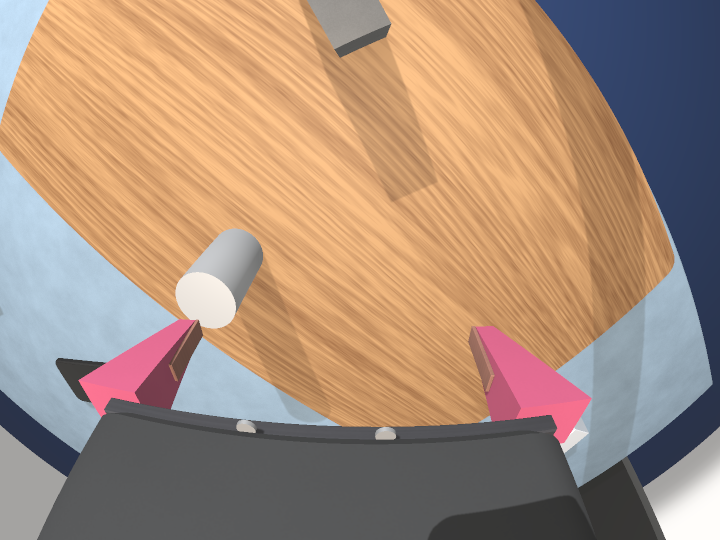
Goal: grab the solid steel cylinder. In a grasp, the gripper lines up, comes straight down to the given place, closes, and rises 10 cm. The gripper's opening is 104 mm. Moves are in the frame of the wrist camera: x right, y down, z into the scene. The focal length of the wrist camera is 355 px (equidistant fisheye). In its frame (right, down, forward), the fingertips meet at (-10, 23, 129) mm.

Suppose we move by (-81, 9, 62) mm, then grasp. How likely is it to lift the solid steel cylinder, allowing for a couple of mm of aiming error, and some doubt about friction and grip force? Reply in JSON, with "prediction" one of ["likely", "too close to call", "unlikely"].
{"prediction": "unlikely"}

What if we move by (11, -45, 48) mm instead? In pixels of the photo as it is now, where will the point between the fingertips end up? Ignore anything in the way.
(361, 227)

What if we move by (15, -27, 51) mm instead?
(369, 263)

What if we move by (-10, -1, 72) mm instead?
(323, 309)

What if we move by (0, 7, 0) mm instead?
(331, 352)
